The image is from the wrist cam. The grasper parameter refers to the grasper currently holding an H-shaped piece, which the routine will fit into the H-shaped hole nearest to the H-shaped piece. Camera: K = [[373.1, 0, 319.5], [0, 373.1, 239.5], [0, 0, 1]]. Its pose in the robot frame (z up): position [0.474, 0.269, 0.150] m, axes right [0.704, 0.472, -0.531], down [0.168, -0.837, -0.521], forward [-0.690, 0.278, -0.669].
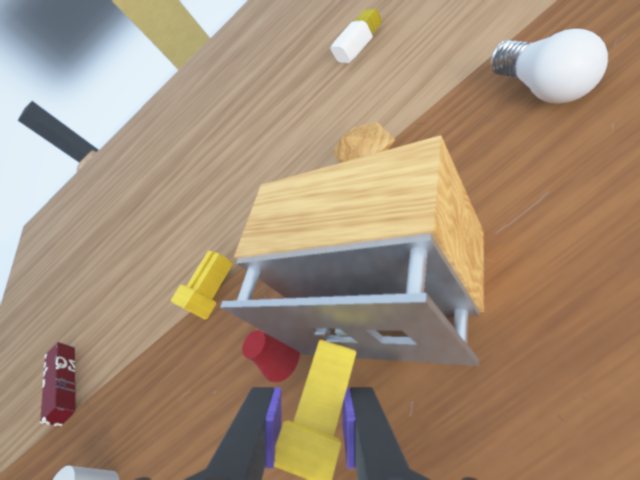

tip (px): (337, 349)
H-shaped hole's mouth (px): (332, 335)
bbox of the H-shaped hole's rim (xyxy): [308, 329, 356, 342]
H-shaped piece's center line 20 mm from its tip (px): (321, 405)
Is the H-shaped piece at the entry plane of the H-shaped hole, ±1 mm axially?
no
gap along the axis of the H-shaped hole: 6.0 mm
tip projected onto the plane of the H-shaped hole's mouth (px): (340, 333)
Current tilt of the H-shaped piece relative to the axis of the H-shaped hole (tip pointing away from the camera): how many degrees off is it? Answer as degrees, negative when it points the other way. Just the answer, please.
-1
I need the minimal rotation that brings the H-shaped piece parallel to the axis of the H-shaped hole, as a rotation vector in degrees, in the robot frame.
[2, 1, 5]
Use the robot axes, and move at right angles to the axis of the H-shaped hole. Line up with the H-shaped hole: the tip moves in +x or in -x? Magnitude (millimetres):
5.2 mm -x
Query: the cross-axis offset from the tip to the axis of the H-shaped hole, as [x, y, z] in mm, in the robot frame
[-5.2, -1.8, -2.8]
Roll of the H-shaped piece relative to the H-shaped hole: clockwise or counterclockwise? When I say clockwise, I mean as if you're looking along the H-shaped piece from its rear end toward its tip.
clockwise
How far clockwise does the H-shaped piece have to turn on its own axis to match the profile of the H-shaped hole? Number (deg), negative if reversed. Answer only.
-32
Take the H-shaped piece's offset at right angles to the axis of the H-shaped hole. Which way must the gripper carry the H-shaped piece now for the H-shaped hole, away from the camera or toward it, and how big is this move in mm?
Away from the camera, 5.4 mm.
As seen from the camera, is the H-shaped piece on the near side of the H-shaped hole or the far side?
near
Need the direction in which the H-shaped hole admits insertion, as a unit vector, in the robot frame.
[-0.33, 0.94, 0.00]
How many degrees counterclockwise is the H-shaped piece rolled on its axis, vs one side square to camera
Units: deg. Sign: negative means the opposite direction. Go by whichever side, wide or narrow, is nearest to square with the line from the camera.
3
